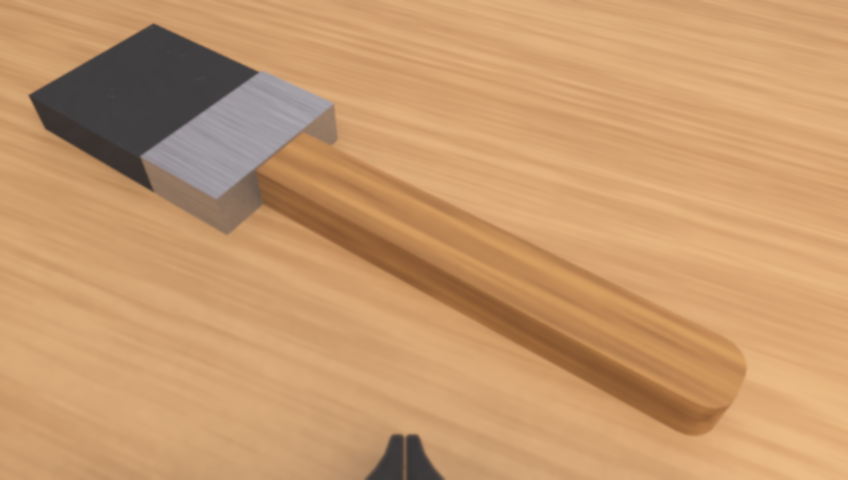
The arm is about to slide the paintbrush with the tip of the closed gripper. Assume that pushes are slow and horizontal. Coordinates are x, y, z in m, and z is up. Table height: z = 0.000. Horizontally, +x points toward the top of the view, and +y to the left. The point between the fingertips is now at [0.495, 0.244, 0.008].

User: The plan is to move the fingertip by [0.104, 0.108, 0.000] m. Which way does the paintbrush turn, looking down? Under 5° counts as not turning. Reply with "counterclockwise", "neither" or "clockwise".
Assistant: neither
